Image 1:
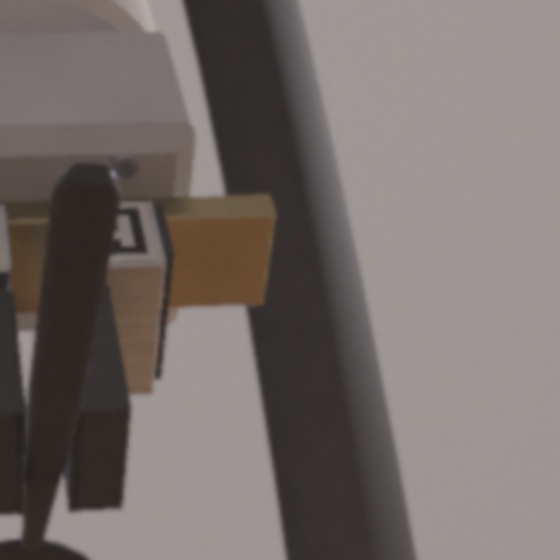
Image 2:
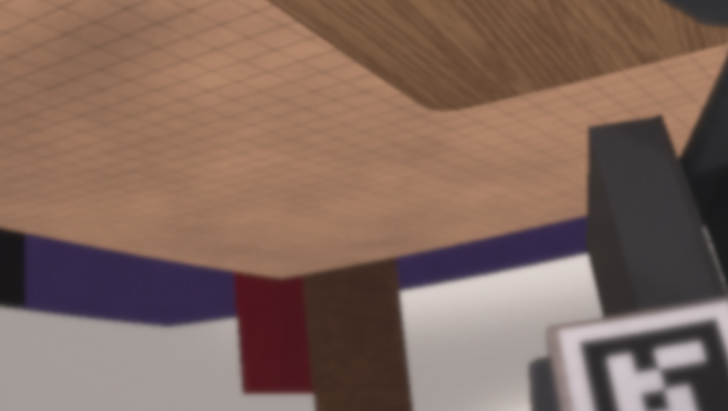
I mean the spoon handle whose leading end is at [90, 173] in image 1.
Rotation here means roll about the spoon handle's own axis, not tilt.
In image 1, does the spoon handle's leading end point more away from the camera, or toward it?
toward

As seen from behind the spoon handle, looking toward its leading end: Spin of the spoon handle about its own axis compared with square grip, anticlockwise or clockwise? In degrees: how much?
anticlockwise, 6°
